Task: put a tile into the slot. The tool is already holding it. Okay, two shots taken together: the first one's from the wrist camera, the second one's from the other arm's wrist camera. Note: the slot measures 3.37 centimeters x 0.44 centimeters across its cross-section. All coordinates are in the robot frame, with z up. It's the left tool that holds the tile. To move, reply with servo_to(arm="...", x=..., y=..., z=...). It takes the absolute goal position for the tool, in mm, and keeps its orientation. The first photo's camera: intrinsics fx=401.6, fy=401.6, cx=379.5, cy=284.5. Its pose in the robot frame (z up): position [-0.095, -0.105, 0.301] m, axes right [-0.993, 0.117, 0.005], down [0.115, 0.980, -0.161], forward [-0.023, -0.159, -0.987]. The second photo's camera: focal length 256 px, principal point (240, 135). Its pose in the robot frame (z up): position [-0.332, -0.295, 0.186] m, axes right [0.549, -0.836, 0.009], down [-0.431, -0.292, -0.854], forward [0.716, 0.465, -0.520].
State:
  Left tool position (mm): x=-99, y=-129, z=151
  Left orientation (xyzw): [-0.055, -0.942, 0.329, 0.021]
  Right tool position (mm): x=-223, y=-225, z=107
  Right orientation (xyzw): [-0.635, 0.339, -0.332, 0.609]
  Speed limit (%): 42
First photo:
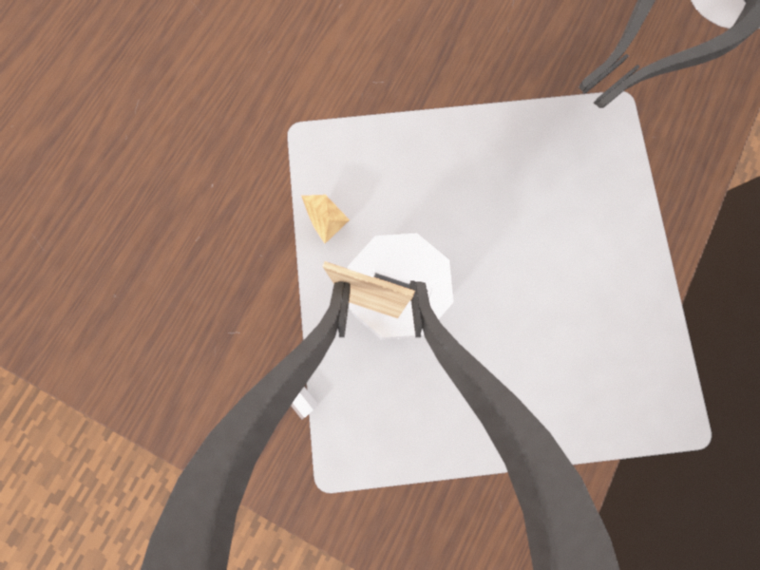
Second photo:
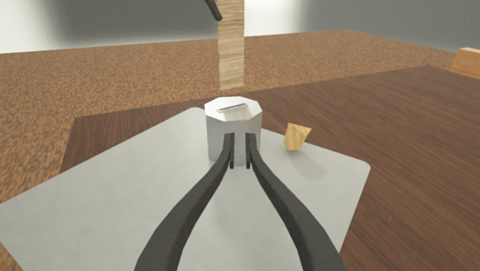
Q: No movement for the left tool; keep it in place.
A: servo_to(arm="left", x=-99, y=-129, z=151)

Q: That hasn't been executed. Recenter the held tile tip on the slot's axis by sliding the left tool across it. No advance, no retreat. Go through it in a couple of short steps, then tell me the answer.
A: Now at x=-99, y=-129, z=151
Move by x=-19, y=-14, z=0
x: -99 - 19 = -118
y: -129 - 14 = -143
z: 151 + 0 = 151
=> servo_to(arm="left", x=-118, y=-143, z=151)
